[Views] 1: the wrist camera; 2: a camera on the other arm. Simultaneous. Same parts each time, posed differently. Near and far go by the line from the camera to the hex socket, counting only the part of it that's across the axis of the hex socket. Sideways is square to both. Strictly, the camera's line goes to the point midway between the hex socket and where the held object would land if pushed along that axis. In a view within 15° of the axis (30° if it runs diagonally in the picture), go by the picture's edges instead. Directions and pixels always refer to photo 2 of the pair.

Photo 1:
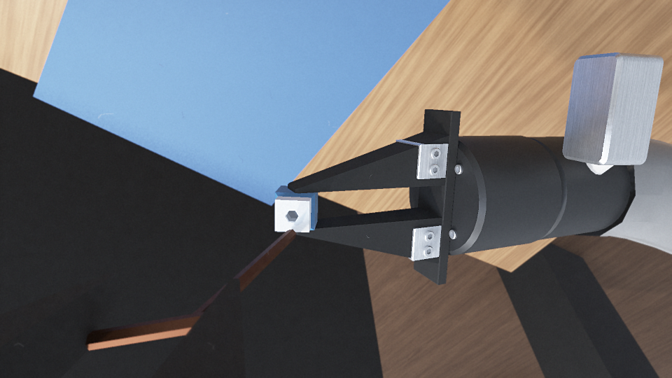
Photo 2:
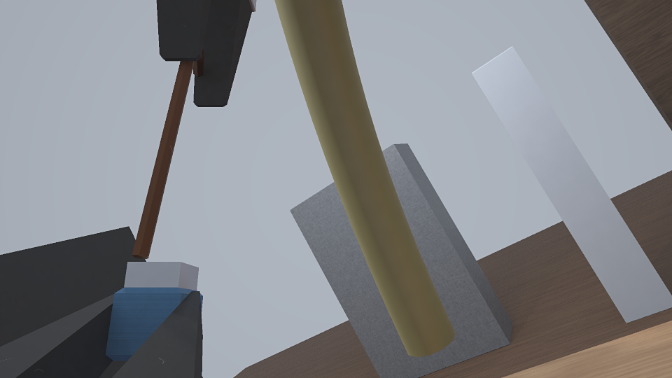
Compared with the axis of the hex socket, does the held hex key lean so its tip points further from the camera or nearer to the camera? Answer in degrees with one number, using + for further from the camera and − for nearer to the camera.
-5

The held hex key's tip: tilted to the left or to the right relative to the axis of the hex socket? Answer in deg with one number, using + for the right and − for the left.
-6

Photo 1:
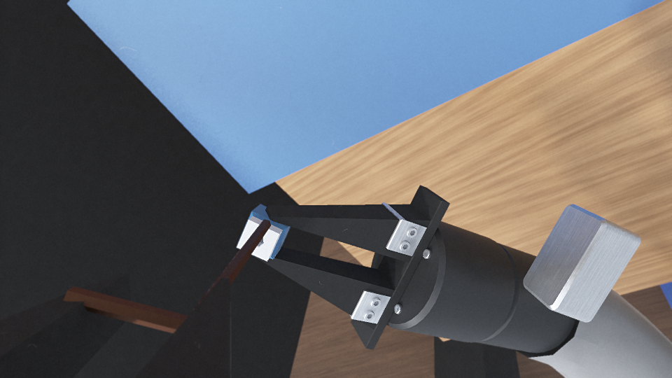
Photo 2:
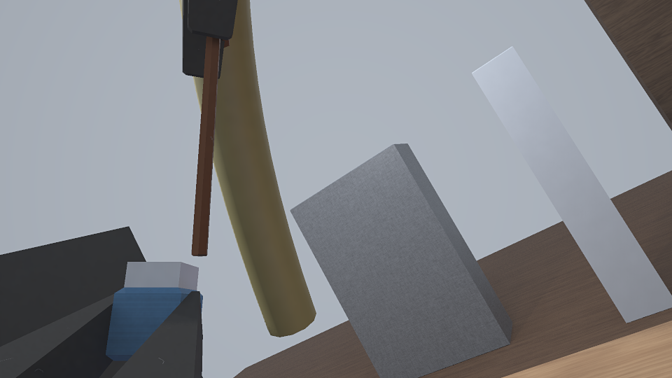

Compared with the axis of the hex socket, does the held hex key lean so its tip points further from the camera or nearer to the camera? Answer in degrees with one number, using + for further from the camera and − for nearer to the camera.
2

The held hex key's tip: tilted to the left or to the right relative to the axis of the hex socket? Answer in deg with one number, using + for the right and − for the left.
2

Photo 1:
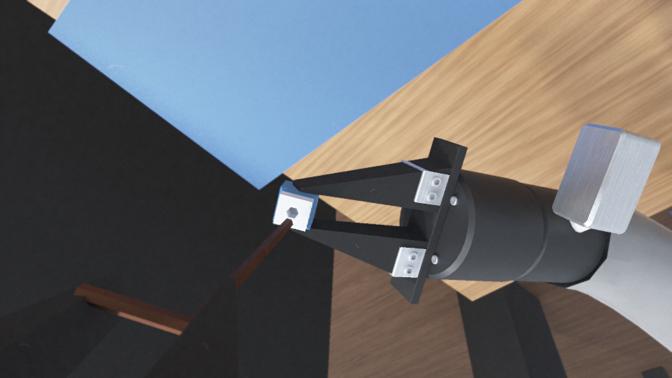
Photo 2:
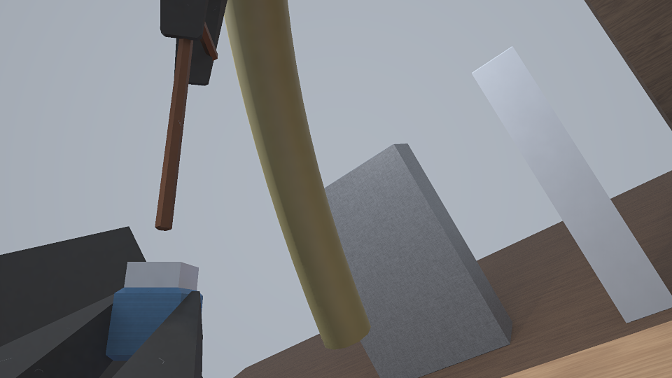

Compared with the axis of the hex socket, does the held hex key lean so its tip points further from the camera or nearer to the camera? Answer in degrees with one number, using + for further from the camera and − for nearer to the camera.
-7

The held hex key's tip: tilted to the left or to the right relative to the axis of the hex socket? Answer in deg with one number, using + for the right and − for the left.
0

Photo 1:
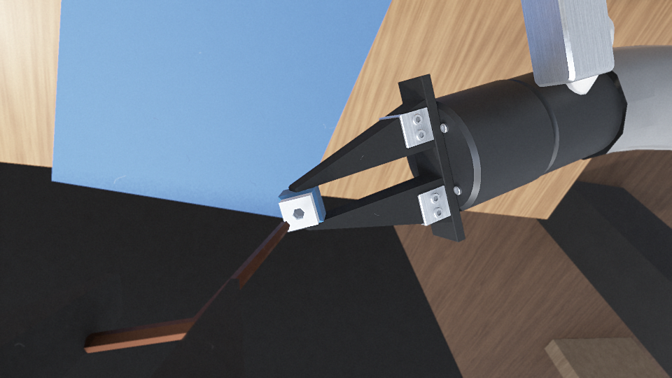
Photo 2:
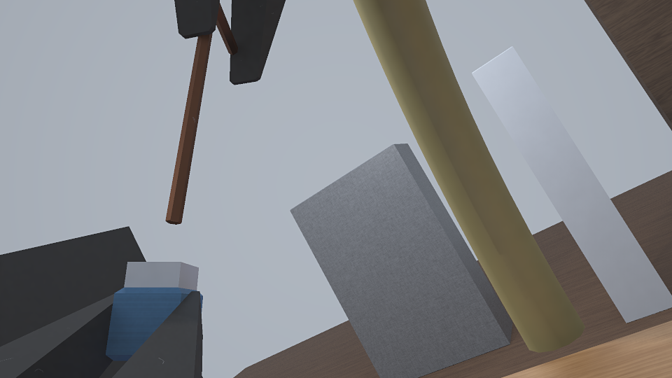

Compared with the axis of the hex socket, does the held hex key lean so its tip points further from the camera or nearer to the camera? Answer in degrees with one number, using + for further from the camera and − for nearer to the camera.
-3

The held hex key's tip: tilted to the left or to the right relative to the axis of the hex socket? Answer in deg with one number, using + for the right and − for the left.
-3

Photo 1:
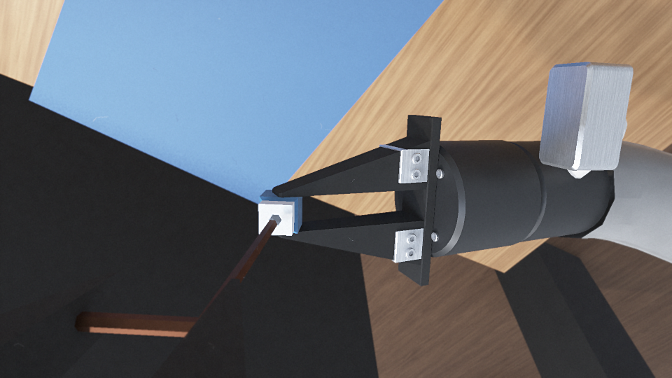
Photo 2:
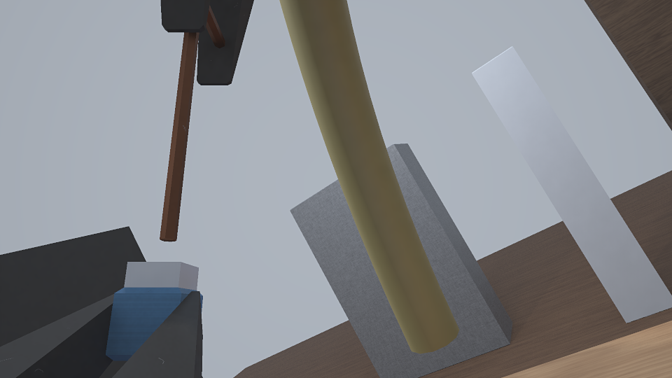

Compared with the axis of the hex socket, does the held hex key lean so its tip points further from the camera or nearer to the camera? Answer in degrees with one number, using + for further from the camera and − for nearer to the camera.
0

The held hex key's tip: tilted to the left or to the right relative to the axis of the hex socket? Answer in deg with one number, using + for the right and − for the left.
0

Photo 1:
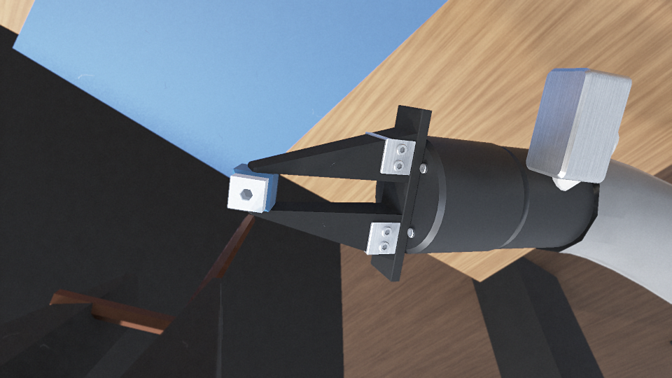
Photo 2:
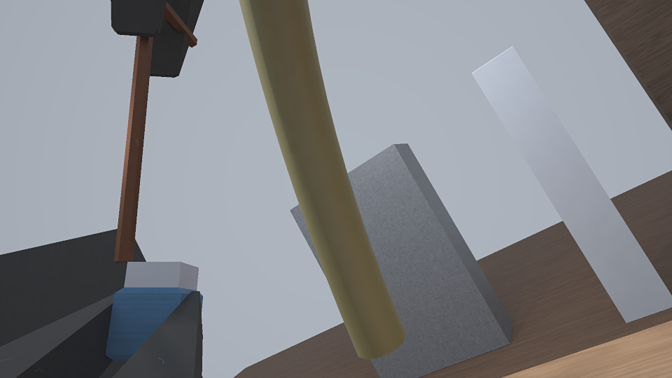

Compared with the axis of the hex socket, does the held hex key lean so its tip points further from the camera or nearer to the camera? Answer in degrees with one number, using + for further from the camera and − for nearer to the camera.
3

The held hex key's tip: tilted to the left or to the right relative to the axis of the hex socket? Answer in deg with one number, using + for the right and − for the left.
2
